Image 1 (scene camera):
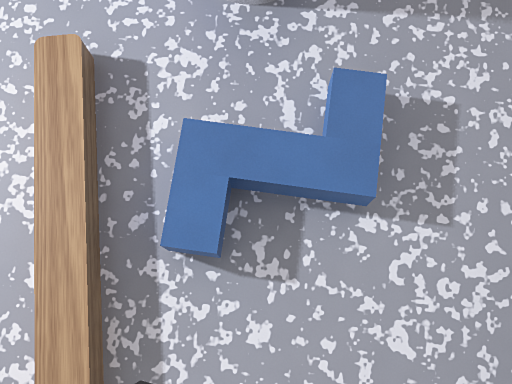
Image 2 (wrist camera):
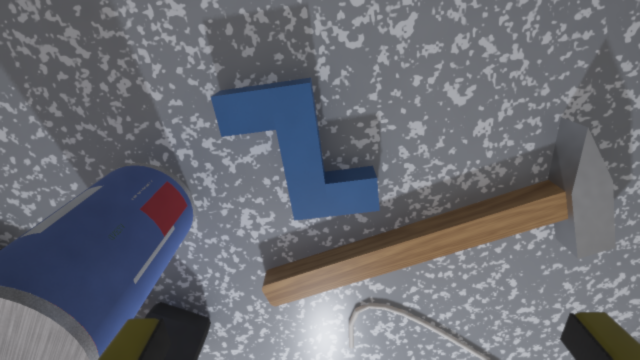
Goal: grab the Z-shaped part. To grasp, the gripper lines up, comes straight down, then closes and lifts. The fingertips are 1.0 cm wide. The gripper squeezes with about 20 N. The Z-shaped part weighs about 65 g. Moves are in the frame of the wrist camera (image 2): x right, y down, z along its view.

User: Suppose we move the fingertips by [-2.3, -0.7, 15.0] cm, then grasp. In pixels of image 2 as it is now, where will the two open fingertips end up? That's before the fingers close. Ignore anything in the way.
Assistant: [229, 227] and [379, 224]

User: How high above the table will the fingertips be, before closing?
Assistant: 0.6 cm

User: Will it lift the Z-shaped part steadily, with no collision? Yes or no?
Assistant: No

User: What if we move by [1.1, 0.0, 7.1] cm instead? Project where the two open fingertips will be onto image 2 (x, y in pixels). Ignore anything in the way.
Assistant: [257, 265] and [481, 262]

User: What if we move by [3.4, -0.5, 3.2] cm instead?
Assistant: [298, 277] and [593, 273]

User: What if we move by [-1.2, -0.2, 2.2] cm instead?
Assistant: [162, 294] and [481, 289]
